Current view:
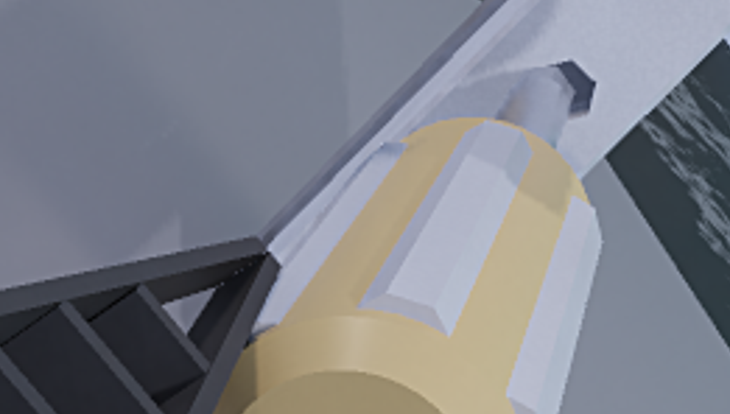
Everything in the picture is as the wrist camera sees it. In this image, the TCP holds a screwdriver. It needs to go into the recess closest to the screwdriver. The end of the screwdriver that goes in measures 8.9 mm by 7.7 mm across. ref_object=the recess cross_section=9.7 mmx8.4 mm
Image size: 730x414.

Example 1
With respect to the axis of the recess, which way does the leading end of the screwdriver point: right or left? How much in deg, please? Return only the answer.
right, 1°
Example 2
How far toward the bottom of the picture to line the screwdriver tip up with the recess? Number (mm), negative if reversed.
0.8
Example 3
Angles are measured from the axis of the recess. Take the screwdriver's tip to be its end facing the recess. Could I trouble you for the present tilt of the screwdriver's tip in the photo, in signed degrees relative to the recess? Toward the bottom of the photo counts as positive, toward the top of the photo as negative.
+2°
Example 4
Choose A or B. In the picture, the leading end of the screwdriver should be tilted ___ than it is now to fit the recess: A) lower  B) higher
B
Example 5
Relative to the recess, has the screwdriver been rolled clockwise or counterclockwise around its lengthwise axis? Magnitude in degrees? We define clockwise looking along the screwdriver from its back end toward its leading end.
clockwise, 10°
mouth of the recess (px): (563, 91)
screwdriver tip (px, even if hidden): (544, 93)
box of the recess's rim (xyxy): [532, 60, 595, 122]
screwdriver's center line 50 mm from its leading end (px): (502, 178)
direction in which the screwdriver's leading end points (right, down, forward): [0.05, -0.27, 0.96]
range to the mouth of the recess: 29.3 cm
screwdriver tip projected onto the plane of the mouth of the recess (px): (546, 86)
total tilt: 2°
